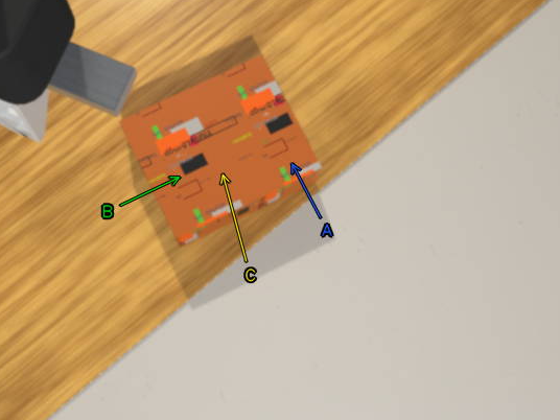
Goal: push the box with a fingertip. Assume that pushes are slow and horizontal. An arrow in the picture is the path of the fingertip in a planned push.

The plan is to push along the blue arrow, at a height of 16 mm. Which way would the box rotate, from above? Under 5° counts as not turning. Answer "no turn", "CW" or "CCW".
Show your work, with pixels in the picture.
The push goes from (320, 217) to (292, 164).
In the picture, it goes mostly up.
The center of mass is at (220, 152).
The push's line passes right of the center of mass.
Pushing up, right of the center of mass, turns it counterclockwise.
Answer: CCW
